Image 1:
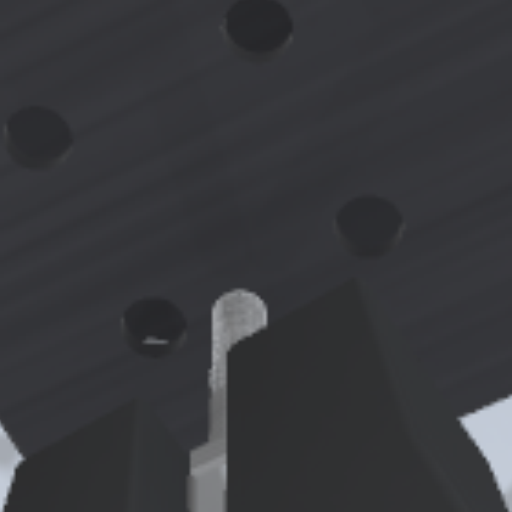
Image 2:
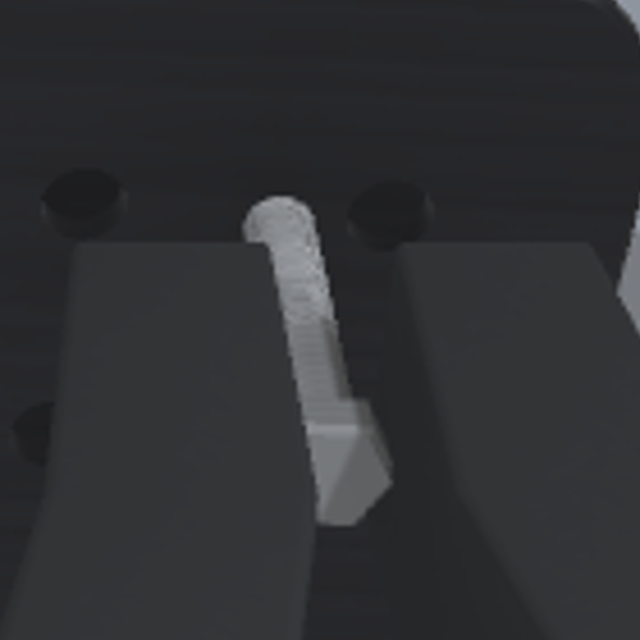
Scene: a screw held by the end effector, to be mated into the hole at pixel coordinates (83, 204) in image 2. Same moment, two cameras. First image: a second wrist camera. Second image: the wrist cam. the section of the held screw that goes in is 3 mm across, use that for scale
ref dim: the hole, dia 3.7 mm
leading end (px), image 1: (239, 313)
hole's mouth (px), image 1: (368, 227)
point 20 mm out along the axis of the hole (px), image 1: (363, 402)
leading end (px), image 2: (278, 224)
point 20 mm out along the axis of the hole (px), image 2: (128, 495)
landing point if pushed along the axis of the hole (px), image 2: (272, 199)
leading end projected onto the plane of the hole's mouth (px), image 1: (241, 298)
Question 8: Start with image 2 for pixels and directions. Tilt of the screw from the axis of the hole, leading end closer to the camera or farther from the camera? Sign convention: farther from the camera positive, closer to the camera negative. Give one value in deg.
3.5
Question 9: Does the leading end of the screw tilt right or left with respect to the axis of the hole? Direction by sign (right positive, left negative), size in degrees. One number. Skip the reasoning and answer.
0.8
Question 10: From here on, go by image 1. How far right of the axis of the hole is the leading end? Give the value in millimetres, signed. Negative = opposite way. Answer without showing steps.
-6.5
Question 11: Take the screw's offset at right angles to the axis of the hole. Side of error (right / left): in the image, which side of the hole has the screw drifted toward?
Left
